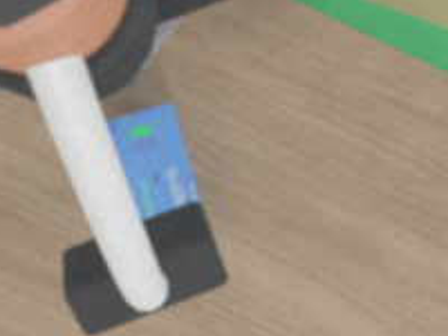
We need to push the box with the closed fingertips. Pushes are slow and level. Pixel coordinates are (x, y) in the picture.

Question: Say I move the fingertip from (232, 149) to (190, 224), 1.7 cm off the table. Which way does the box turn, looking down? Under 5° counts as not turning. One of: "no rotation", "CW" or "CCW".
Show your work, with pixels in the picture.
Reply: In the picture, it goes mostly down.
The center of mass is at (156, 176).
The push's line passes right of the center of mass.
Pushing down, right of the center of mass, turns it clockwise.
Answer: CW
